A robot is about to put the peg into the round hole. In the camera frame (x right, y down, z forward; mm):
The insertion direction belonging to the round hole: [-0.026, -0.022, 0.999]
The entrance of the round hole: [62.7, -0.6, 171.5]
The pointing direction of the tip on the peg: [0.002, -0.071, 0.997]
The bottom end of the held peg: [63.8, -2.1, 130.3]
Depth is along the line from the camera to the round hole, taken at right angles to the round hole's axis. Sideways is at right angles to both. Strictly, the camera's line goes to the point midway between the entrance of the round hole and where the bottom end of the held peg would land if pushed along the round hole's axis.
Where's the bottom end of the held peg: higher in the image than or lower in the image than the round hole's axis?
higher

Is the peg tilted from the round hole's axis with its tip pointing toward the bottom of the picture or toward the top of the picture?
up

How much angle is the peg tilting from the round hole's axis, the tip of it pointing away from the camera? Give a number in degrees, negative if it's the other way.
1
